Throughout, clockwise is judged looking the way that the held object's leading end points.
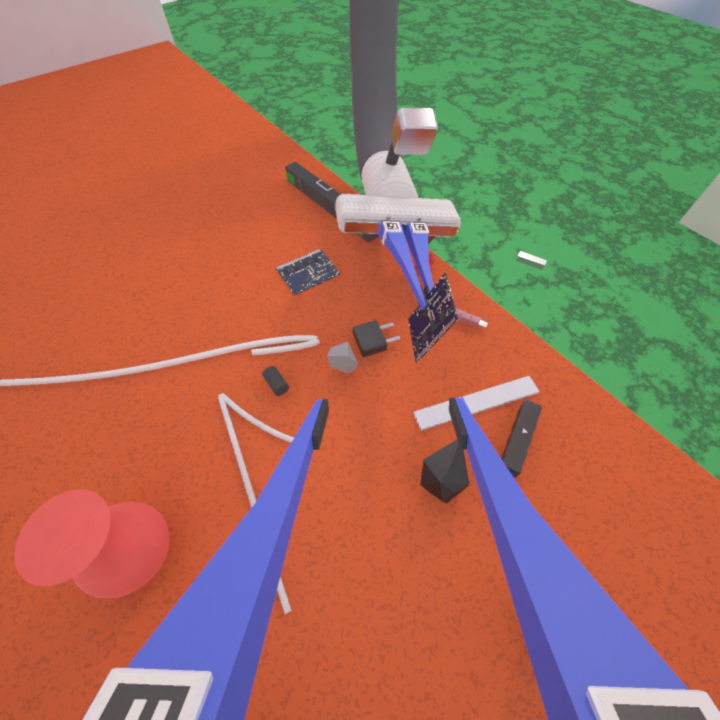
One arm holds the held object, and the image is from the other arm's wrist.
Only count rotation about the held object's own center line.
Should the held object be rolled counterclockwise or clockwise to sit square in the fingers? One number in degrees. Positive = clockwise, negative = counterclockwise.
15

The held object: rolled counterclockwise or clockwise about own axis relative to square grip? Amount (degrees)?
Counterclockwise, 15°
